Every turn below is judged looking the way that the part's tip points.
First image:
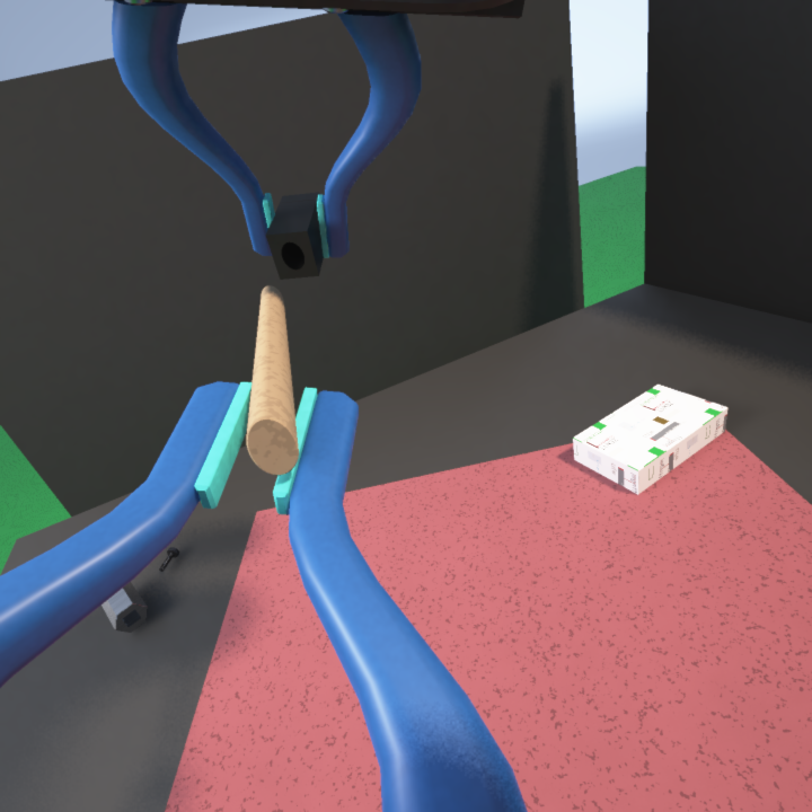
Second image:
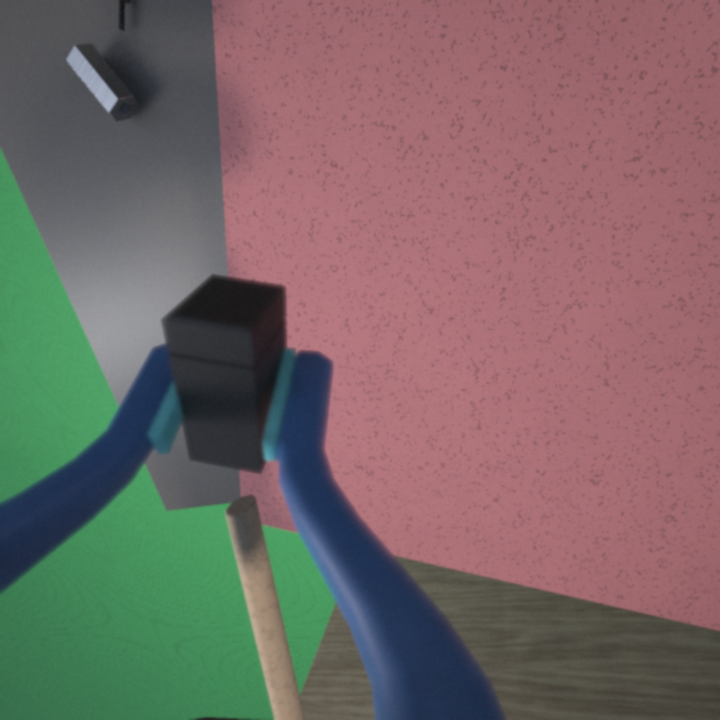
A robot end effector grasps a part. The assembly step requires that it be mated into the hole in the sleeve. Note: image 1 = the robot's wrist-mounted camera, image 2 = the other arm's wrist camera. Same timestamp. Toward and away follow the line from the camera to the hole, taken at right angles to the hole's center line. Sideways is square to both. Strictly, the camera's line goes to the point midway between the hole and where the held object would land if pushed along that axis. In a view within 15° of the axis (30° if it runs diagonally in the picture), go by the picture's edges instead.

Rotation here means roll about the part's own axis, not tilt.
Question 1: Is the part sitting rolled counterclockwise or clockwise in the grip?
Counterclockwise
